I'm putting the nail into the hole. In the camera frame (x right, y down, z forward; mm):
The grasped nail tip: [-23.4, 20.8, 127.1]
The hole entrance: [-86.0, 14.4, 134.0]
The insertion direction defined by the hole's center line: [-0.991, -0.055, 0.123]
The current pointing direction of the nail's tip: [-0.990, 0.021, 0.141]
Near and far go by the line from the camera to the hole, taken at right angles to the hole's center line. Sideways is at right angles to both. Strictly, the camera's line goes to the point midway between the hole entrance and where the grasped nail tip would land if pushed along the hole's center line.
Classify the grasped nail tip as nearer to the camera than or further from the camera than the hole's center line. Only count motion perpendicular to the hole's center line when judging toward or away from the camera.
further
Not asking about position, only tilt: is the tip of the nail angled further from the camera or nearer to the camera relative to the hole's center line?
further
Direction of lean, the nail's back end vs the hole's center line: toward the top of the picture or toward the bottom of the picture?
up
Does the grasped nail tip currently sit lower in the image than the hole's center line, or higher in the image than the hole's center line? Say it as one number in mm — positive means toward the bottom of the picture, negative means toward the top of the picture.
+2.7
